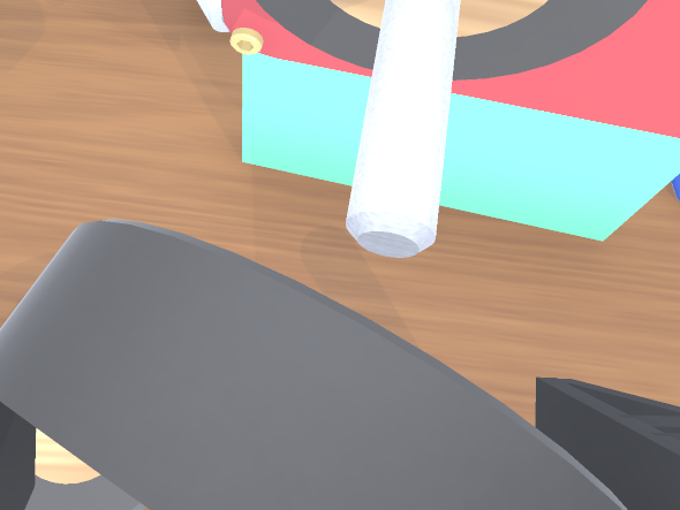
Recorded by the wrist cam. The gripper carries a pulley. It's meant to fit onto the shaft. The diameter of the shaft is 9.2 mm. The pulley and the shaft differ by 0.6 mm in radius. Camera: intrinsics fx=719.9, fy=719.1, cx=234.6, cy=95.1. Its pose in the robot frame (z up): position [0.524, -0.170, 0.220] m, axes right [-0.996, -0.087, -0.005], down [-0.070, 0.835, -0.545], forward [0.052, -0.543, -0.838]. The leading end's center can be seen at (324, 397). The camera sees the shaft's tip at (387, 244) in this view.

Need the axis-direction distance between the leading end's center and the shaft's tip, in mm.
15.4

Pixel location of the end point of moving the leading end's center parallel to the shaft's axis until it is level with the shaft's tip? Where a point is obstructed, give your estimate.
(350, 249)

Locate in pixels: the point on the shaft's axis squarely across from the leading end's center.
(365, 400)

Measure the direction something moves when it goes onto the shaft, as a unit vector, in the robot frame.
[-0.16, -0.99, 0.00]

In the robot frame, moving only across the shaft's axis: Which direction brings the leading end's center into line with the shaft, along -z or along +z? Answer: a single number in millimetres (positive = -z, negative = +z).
-3.4

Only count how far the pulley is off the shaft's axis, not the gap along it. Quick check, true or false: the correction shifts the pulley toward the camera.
True

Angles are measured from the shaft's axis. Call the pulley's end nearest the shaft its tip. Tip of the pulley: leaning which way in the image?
Right

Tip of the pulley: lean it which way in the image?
Left

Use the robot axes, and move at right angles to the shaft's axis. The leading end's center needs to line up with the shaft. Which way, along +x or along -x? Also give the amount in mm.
3.4 mm -x

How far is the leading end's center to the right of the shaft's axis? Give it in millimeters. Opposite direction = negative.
-3.8

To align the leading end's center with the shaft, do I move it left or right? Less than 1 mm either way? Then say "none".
Right

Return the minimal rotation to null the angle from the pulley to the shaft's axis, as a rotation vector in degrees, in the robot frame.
[1, 0, 16]

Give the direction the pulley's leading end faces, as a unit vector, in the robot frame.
[-0.43, -0.90, 0.01]
